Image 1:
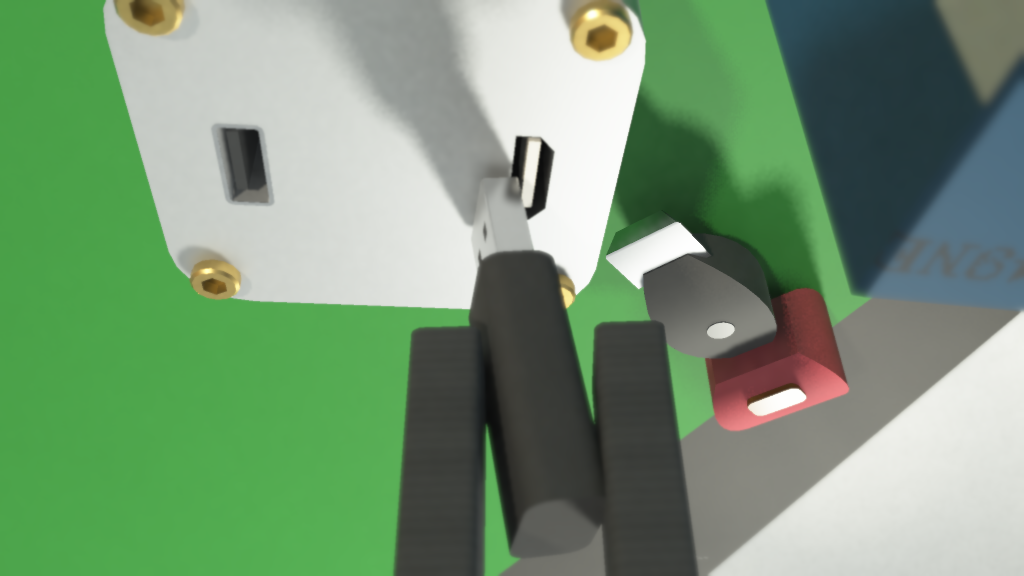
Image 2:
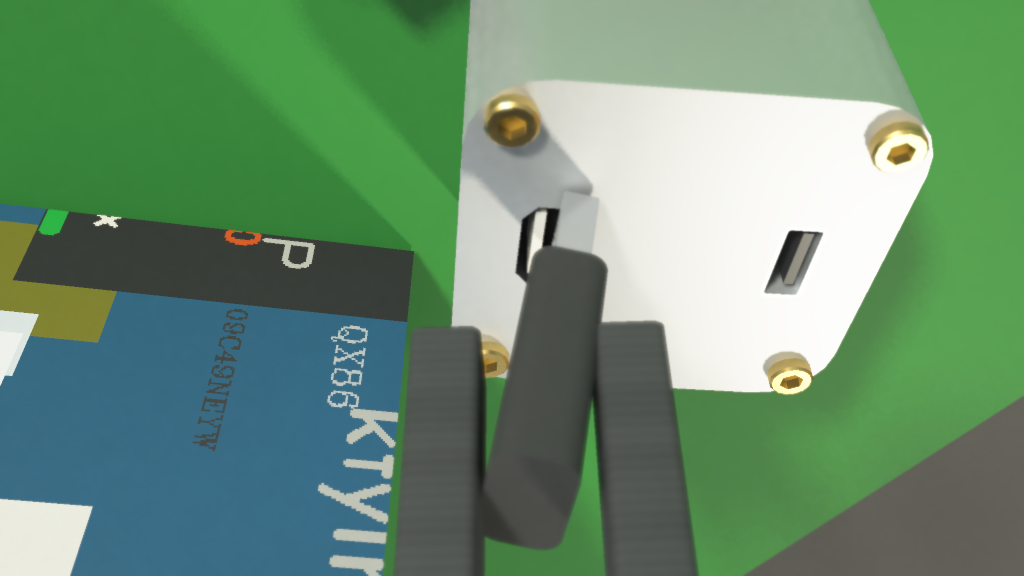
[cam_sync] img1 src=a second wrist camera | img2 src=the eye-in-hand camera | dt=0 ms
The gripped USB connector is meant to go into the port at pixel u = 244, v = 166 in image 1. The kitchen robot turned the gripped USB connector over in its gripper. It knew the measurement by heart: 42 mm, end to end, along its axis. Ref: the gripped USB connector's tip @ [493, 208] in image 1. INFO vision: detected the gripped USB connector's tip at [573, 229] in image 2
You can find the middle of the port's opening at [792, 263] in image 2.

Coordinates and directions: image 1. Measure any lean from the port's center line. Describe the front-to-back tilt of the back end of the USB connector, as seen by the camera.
Leaning away from the camera
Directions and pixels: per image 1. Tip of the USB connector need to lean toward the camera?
No
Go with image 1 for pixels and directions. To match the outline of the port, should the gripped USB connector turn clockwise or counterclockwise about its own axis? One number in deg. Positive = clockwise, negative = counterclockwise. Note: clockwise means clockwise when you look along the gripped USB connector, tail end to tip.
-3
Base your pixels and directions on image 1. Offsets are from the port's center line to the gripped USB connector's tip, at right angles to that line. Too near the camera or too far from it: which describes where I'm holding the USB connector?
Too far from it.
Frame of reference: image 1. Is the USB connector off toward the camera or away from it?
away
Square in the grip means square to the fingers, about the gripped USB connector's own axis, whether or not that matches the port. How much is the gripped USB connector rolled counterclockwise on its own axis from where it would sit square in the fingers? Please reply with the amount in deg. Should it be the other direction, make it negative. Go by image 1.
-10
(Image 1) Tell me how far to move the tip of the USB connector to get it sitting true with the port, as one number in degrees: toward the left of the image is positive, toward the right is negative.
-9°
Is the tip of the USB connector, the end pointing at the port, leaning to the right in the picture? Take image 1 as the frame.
No
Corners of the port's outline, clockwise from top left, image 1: [215, 126], [258, 129], [270, 202], [230, 201]
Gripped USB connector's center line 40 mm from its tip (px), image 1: [555, 510]
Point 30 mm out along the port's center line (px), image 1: [198, 378]
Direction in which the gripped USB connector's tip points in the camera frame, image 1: [-0.17, -0.81, 0.55]
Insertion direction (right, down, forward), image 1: [-0.02, -0.78, 0.62]
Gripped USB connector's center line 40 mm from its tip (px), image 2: [529, 487]
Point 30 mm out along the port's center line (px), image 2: [843, 454]
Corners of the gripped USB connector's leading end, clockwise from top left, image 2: [564, 189], [600, 196], [582, 267], [548, 260]
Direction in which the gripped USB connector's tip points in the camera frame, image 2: [0.15, -0.68, 0.72]
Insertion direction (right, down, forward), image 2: [0.00, -0.73, 0.68]
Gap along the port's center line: 1 mm
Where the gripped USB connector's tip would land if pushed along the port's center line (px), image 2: [573, 225]
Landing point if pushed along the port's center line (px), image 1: [493, 203]
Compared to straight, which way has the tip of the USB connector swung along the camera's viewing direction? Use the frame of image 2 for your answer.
Away from the camera
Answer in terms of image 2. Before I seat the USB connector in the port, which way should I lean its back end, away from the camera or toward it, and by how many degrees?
Away from the camera, by 6 degrees.
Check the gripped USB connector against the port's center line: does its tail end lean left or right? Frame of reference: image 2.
Left
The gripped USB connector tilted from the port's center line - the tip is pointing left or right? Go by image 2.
Right
